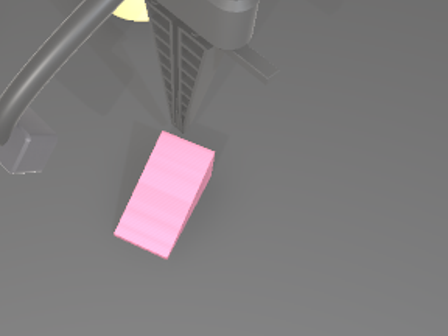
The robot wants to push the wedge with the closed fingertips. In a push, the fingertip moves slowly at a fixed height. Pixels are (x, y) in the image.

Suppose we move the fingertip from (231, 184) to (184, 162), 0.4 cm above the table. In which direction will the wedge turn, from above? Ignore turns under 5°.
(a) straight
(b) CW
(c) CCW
c
